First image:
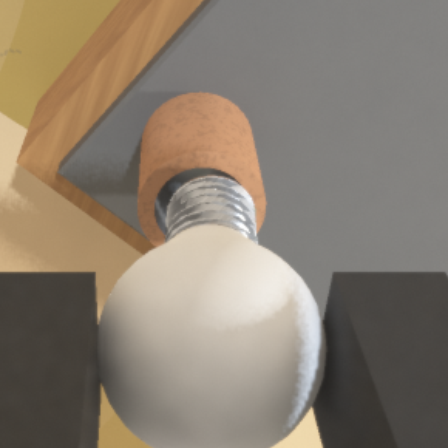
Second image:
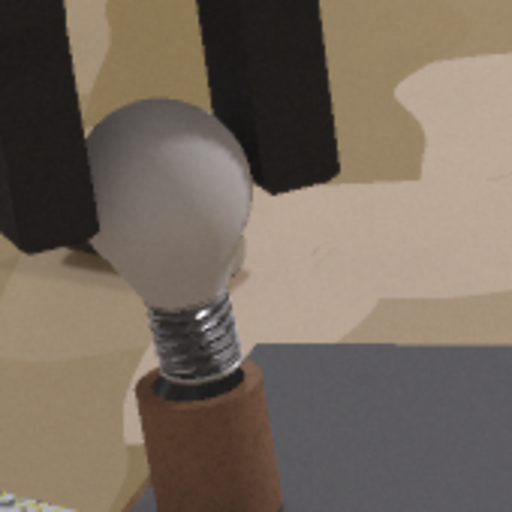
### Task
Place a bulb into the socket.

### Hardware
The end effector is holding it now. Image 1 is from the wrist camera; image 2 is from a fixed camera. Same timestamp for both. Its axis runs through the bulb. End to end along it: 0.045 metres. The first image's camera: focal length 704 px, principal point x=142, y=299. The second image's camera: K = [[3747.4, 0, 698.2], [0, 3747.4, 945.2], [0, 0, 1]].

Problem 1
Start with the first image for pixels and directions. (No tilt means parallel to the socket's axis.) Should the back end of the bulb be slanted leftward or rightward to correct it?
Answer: It should be slanted rightward.
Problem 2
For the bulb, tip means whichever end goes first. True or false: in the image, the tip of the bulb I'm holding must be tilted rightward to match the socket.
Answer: False
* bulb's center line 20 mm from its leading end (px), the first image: x=209, y=292
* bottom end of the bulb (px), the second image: x=202, y=366
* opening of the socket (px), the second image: x=198, y=381
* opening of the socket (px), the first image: x=201, y=209
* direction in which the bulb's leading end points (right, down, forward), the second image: [0.12, 0.80, 0.58]
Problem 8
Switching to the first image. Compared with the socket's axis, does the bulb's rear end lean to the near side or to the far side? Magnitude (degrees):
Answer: far side, 1 deg
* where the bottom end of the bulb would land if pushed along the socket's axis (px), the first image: x=210, y=205
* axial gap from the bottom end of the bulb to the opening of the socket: 1.9 mm
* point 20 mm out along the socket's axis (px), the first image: x=206, y=285
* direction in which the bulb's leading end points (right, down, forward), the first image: [0.08, -0.64, 0.76]
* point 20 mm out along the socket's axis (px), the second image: x=177, y=265
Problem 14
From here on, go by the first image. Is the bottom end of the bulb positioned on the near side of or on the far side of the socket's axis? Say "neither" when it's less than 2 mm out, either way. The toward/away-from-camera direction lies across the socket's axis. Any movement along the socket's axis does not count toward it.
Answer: neither
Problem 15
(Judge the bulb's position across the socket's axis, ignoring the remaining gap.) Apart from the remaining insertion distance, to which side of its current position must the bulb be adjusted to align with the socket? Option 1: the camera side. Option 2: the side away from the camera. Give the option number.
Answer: 2
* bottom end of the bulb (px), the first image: x=210, y=211
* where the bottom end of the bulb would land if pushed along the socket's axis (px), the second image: x=204, y=377
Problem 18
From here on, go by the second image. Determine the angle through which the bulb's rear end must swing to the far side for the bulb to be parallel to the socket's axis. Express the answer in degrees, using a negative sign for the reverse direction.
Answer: 2
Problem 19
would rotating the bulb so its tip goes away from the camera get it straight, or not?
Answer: no
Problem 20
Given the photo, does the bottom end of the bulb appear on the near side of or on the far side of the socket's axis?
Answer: far side
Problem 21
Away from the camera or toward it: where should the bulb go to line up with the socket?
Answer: Toward it
